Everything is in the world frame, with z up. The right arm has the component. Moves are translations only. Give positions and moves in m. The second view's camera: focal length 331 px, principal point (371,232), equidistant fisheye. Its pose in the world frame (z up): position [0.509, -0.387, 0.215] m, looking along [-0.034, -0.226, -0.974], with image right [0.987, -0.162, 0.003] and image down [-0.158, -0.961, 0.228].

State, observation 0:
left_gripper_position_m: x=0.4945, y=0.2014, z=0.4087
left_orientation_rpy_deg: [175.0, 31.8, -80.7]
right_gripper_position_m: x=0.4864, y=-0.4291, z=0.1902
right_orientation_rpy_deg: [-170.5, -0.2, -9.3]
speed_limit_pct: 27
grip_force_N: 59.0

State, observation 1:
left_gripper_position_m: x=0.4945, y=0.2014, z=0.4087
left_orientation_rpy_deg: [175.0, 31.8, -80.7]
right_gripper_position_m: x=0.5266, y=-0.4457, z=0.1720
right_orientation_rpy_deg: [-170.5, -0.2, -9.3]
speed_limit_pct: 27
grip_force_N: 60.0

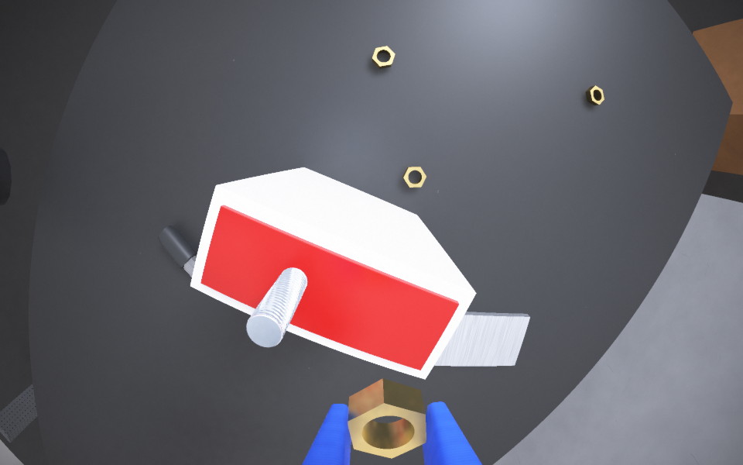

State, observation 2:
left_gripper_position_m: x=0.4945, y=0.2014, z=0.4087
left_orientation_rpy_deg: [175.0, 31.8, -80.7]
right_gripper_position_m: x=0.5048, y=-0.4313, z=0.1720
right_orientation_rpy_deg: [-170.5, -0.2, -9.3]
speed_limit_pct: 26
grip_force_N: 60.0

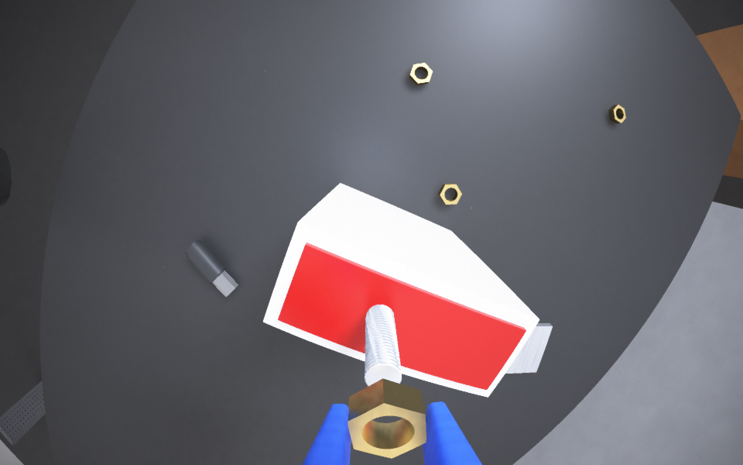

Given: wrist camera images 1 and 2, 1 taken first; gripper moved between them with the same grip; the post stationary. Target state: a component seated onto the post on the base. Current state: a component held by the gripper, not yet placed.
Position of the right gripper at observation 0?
x=0.4864, y=-0.4291, z=0.1902
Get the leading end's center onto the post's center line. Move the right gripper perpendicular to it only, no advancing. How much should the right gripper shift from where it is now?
x=-0.0003, y=0.0000, z=0.0000
